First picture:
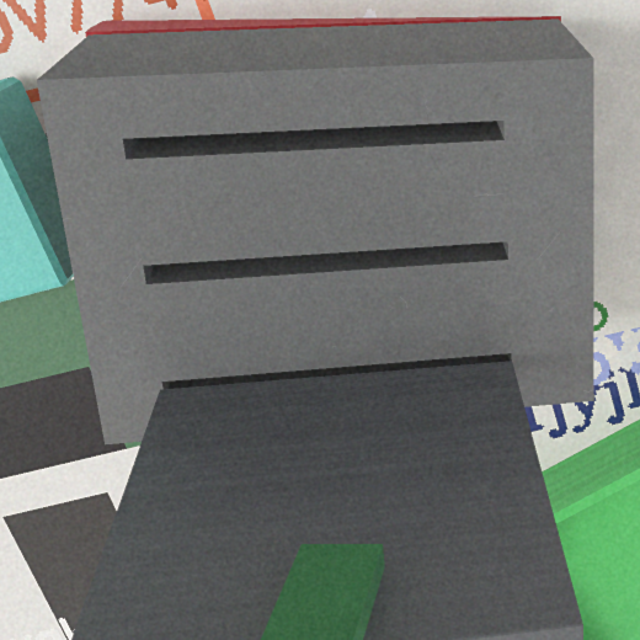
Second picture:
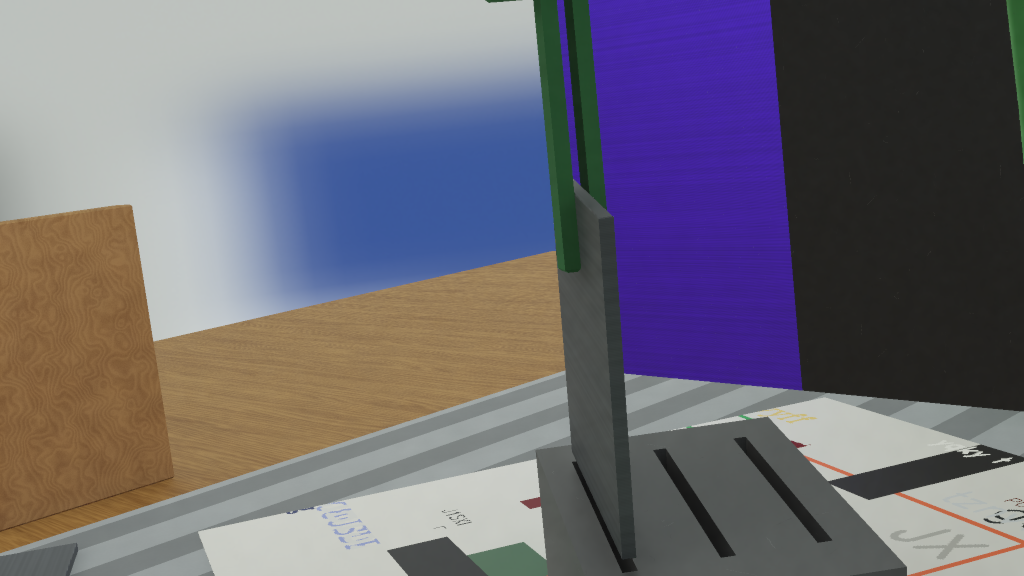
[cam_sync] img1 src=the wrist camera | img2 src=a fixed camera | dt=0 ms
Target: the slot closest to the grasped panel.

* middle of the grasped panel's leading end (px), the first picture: (341, 382)
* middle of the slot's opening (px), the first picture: (341, 375)
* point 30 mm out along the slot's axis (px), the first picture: (339, 460)
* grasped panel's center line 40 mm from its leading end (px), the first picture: (336, 501)
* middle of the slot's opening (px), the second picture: (601, 510)
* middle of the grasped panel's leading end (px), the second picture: (601, 500)
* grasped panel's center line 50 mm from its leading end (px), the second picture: (586, 302)
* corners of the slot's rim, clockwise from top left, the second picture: (571, 461), (584, 460), (638, 570), (622, 573)
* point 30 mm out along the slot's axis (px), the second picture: (591, 395)
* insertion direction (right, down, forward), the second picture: [0.10, 0.96, 0.27]
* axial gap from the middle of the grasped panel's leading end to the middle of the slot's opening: 2.8 mm
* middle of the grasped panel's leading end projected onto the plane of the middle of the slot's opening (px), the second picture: (601, 510)
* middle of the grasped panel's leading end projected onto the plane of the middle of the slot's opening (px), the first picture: (341, 375)
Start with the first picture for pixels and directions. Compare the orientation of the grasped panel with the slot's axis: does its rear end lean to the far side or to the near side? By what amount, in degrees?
near side, 1 deg
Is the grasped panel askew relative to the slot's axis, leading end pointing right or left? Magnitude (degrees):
0 deg
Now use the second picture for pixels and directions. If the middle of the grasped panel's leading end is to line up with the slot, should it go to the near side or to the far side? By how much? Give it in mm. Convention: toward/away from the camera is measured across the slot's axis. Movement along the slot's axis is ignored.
near side, 0.1 mm
